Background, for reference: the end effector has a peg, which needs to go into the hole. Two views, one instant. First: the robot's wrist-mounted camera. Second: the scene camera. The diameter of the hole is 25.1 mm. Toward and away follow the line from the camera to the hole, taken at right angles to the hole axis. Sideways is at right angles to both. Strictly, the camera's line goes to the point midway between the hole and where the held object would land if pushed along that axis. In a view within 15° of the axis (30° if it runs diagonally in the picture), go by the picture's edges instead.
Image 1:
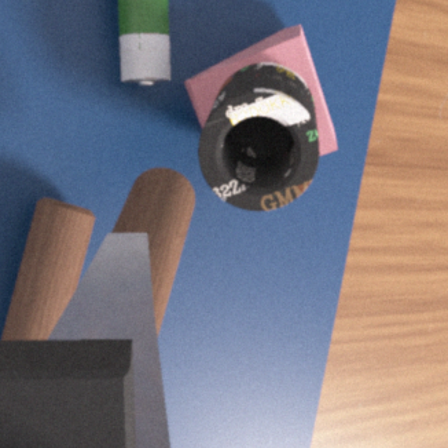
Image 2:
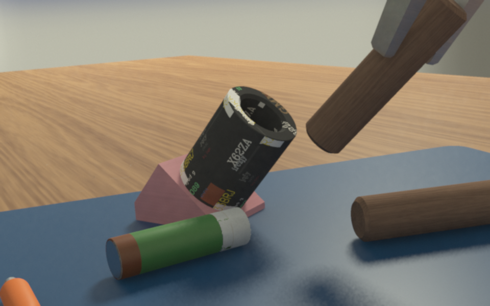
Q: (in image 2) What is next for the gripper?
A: Swing the peg's rear end 5° left and 5° to the near side, pivoting on its tip. Shift the peg 3.08 cm left and 1.01 cm to the far side. Then push it straight in.
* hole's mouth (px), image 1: (258, 154)
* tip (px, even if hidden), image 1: (164, 194)
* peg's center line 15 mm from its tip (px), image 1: (156, 216)
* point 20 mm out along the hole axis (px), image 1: (255, 173)
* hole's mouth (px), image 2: (263, 112)
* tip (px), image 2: (320, 140)
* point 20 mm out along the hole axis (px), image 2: (284, 82)
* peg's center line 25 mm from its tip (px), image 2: (354, 103)
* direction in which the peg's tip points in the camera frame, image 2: [-0.59, 0.68, 0.43]
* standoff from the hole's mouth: 1.13 cm
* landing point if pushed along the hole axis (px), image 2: (307, 156)
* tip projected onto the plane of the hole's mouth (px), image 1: (169, 183)

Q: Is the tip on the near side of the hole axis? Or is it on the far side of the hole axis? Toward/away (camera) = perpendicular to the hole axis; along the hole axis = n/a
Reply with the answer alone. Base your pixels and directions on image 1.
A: far side

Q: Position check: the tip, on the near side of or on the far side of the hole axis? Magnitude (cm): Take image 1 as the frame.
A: 1.95 cm to the far side
